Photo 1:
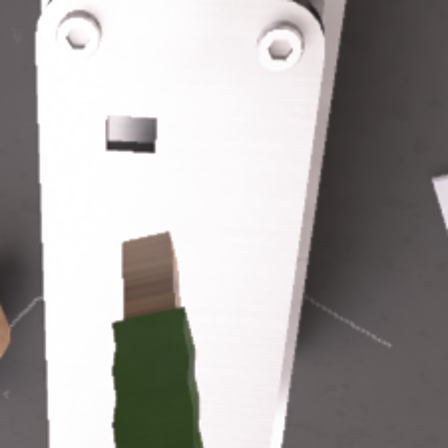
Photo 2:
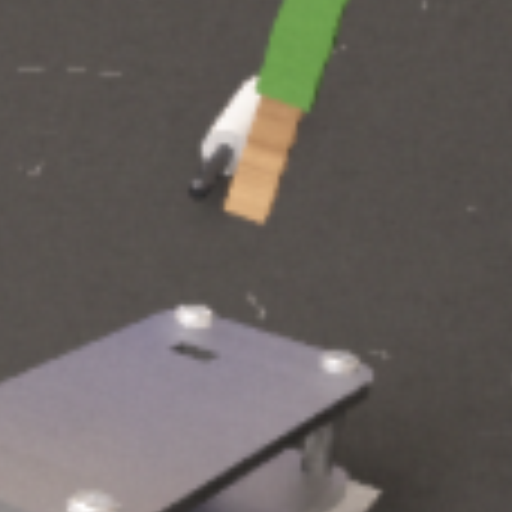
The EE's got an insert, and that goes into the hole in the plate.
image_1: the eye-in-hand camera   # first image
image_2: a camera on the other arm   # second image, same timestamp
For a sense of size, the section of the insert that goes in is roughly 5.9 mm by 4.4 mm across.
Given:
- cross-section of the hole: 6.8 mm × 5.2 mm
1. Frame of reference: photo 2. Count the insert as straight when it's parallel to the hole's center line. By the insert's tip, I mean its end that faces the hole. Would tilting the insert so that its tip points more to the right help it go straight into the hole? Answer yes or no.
yes
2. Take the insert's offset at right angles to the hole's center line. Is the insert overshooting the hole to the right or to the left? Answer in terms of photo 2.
right
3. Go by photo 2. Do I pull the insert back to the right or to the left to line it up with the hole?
left
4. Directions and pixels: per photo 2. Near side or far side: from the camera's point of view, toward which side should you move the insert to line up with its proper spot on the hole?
Far side
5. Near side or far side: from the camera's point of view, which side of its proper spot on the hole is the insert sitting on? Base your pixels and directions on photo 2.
Near side
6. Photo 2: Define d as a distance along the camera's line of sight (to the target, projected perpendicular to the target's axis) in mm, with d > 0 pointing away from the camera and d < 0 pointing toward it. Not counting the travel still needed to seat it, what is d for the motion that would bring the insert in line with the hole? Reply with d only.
4.3
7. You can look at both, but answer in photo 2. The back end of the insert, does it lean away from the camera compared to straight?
No
